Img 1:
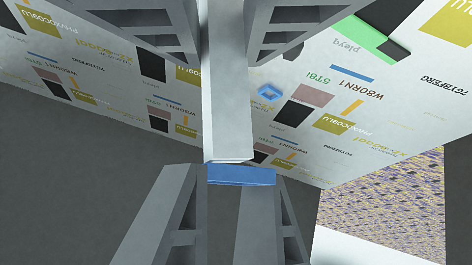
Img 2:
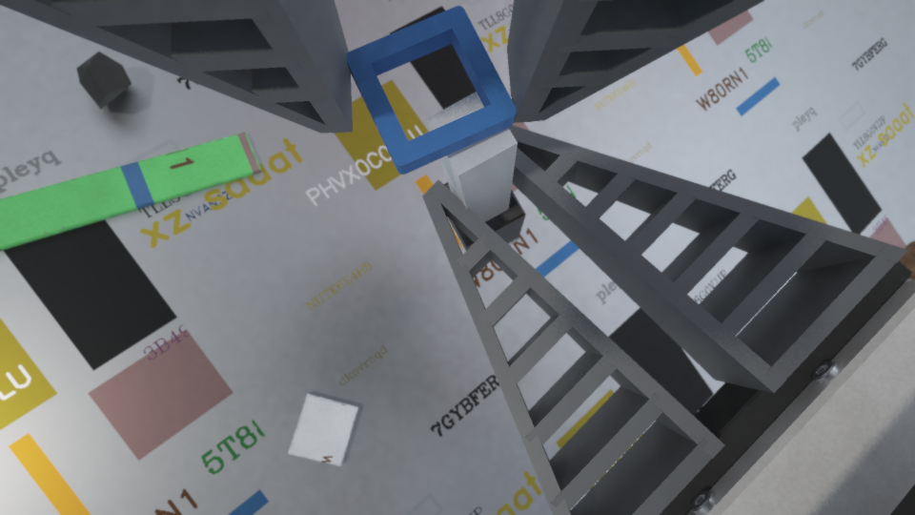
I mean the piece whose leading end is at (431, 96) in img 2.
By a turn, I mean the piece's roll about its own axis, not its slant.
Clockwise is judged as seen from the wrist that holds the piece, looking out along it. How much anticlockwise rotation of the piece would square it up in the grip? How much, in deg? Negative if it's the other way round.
-22
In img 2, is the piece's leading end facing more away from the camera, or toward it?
Away
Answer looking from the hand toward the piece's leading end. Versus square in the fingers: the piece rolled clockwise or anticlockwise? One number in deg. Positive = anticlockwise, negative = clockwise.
22
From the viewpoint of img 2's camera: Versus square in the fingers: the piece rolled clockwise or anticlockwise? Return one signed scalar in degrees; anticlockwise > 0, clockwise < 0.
22
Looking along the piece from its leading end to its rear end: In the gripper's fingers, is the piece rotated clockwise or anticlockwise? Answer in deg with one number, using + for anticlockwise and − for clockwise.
-22
